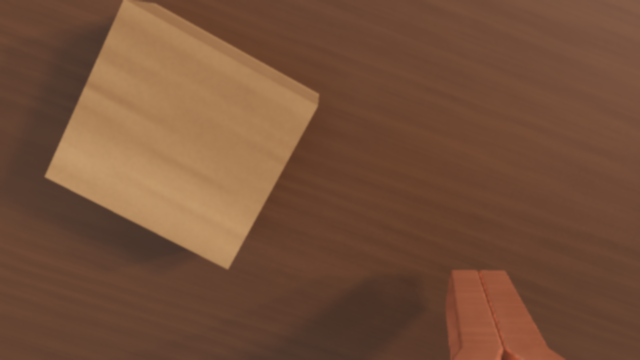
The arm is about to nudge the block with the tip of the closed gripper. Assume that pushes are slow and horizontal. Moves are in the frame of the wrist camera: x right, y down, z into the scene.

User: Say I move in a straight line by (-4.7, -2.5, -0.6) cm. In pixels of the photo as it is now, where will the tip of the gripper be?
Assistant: (225, 159)

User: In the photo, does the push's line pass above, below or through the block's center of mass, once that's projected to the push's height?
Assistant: Through it

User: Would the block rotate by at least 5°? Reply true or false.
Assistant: false
